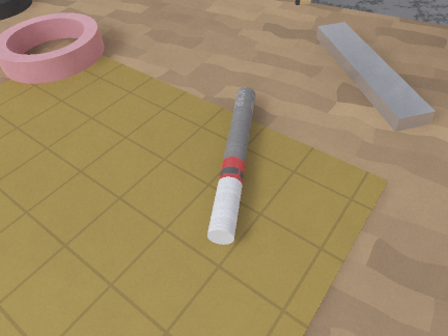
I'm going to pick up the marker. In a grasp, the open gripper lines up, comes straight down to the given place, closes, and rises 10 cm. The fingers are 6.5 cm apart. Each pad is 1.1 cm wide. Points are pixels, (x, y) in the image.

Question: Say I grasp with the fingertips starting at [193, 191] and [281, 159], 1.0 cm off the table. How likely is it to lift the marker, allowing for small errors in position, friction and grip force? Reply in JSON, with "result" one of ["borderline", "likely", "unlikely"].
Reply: {"result": "borderline"}
